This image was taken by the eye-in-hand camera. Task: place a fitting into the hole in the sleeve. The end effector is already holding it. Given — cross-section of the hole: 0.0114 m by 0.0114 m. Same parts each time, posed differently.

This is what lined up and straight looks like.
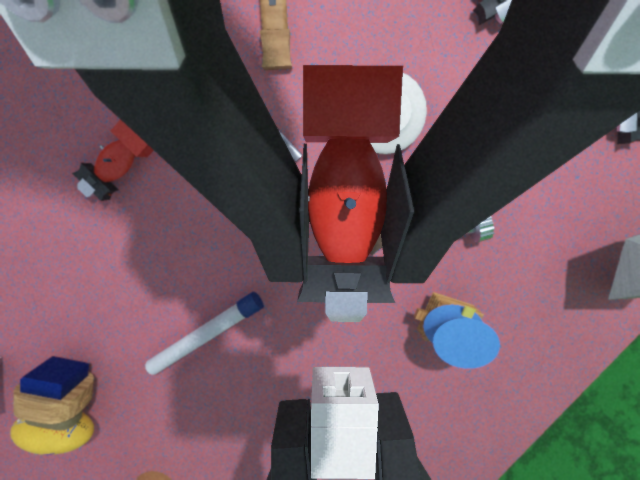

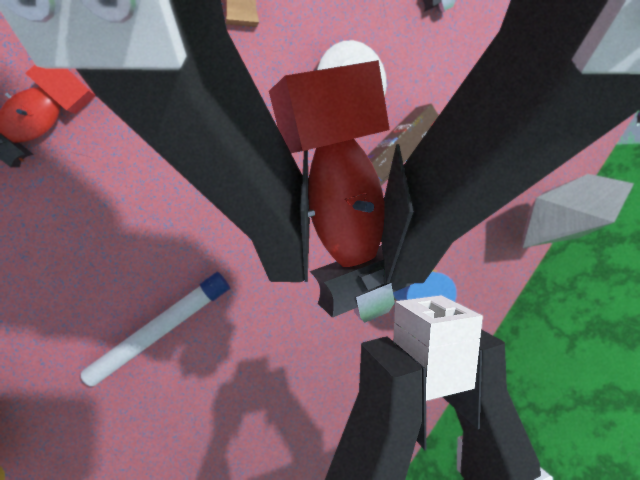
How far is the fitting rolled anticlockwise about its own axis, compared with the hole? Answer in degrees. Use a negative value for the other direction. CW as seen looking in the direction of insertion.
2
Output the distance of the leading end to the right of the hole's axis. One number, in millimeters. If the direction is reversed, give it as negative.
-19.1
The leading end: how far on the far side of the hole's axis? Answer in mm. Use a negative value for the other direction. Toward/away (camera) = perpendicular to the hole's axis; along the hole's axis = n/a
-11.8
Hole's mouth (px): (436, 308)

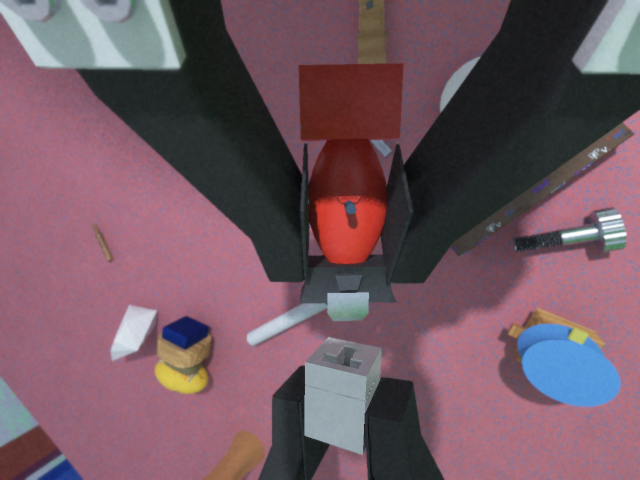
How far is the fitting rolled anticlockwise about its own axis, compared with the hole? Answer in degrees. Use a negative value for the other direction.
23
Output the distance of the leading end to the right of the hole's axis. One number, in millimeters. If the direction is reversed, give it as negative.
0.0
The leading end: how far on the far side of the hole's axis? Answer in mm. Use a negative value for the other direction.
-2.4
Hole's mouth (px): (345, 354)

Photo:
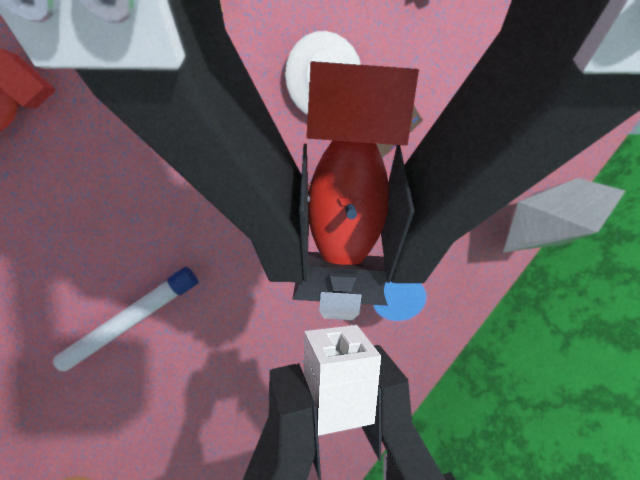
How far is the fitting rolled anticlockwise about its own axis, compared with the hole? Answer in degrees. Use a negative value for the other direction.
-17
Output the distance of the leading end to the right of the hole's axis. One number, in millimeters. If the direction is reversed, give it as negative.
-1.4
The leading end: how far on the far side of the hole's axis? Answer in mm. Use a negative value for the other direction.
-1.3
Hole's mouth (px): (340, 342)

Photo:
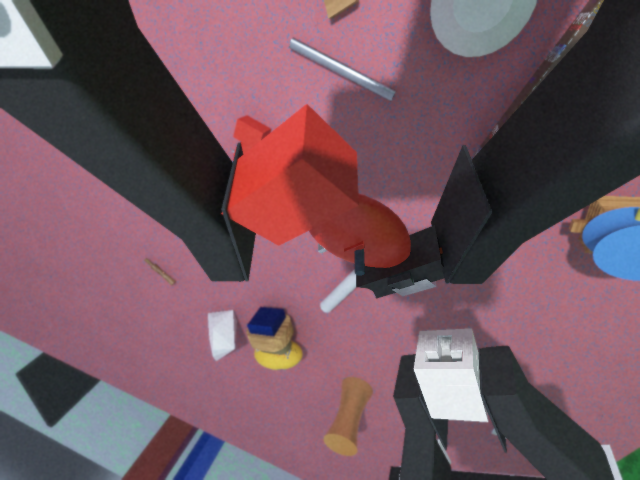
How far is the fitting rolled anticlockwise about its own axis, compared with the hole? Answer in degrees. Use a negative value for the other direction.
1
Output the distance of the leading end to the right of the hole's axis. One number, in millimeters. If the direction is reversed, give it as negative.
-0.2
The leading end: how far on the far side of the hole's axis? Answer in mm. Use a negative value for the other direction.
0.1
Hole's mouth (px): (443, 348)

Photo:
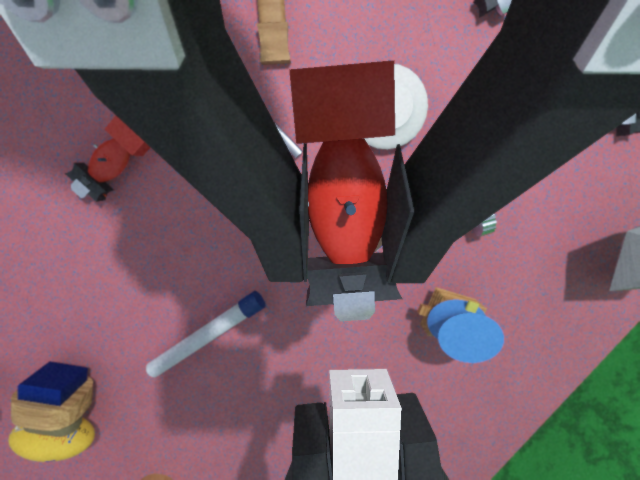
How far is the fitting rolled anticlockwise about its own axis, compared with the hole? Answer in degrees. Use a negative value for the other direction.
-2
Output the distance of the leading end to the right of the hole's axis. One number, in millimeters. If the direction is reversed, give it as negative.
-2.9
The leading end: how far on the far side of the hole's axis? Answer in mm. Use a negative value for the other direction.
3.5
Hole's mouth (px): (362, 387)

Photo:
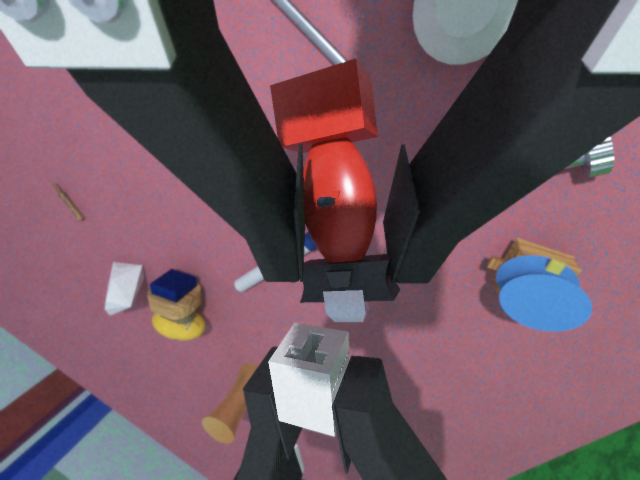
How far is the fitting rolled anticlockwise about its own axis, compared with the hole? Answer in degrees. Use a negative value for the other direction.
0
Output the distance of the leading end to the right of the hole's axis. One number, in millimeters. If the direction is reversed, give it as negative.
12.7
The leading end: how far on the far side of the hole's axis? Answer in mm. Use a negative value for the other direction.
-1.2
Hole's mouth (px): (310, 345)

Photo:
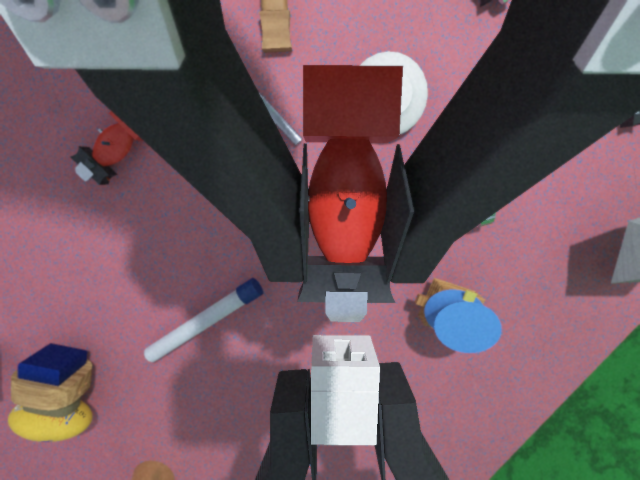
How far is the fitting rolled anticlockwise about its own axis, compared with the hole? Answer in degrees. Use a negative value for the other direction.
0
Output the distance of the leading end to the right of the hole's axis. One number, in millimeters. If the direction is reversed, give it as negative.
0.1
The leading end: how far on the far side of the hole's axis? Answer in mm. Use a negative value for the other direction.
-0.2
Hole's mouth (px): (343, 349)
